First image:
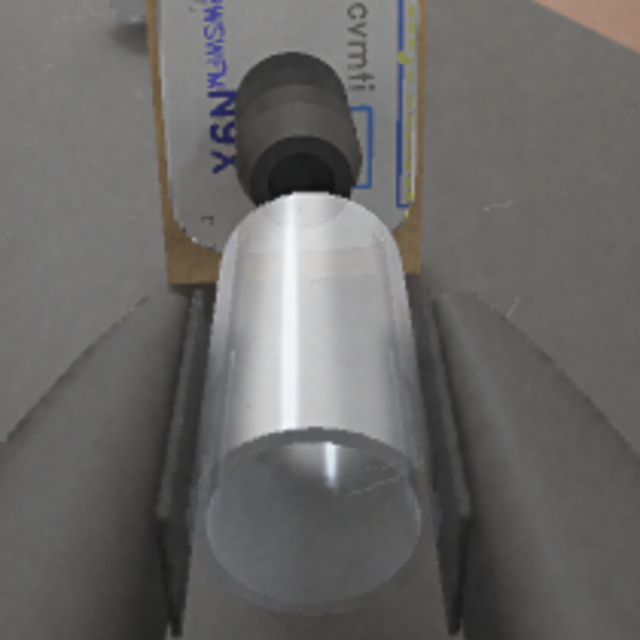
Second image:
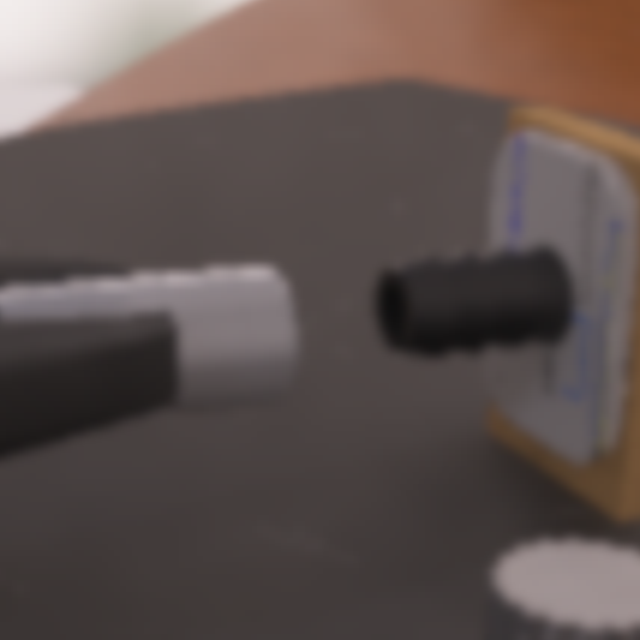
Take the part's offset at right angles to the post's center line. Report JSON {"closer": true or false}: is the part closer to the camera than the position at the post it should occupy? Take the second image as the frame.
{"closer": false}
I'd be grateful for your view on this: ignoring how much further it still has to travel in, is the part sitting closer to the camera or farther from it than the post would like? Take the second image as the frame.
farther
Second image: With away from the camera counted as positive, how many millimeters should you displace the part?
-1 mm
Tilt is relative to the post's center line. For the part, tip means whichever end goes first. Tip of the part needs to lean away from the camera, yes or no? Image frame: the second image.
Yes
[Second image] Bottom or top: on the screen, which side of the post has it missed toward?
bottom
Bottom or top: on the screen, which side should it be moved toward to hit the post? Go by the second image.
top
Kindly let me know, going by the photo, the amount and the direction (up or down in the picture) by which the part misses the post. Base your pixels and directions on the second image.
Down, 2 mm
